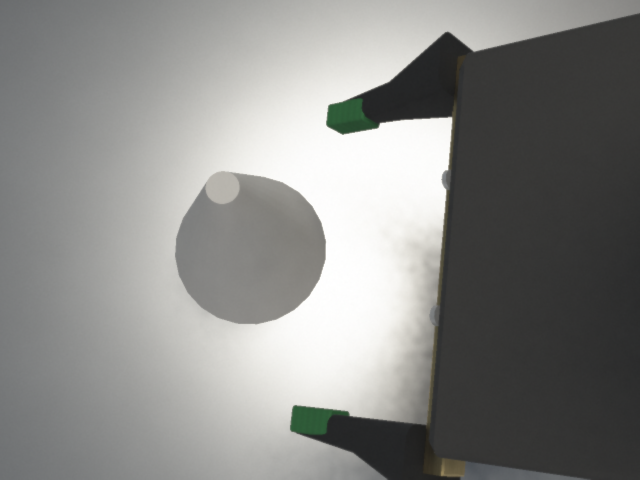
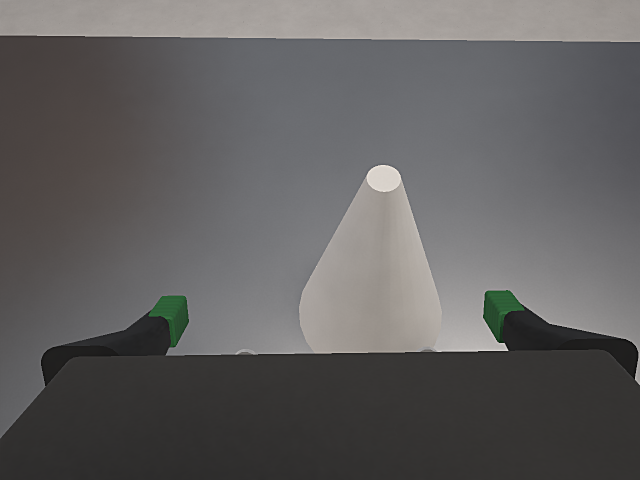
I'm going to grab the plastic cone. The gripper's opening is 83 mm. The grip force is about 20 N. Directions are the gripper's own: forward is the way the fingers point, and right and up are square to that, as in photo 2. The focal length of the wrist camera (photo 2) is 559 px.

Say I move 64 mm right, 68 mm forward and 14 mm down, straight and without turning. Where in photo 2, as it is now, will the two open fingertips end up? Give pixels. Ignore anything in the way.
[389, 266] and [596, 263]

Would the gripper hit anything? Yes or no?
Yes

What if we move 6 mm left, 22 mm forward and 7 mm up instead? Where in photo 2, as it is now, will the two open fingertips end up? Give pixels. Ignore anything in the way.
[185, 260] and [448, 255]

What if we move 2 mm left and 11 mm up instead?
[175, 272] and [477, 267]

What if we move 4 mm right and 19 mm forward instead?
[215, 283] and [480, 279]
